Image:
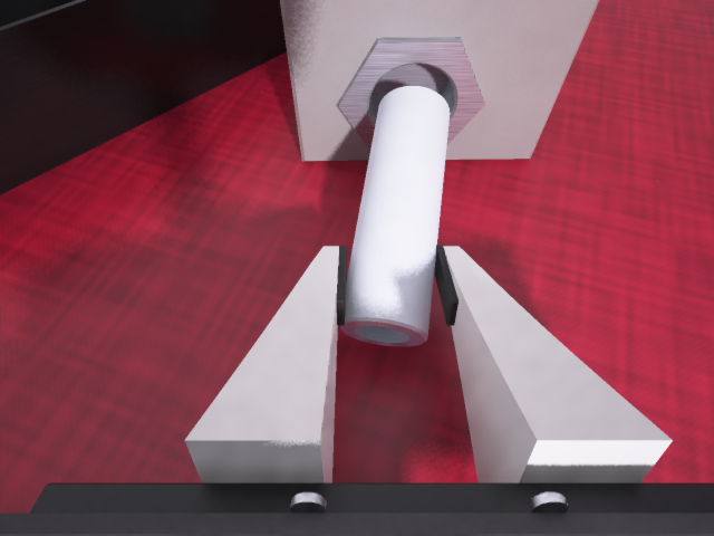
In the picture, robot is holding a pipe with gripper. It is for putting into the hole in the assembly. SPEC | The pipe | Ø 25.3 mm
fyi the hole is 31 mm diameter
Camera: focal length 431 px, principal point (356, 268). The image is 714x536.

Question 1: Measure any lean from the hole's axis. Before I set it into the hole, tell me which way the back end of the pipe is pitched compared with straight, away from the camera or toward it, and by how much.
Away from the camera by 8°

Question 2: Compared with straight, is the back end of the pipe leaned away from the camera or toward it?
Away from the camera

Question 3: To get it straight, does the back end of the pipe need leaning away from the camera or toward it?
Toward the camera

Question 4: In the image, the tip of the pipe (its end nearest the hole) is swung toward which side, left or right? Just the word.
right

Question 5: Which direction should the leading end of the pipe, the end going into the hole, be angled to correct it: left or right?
left
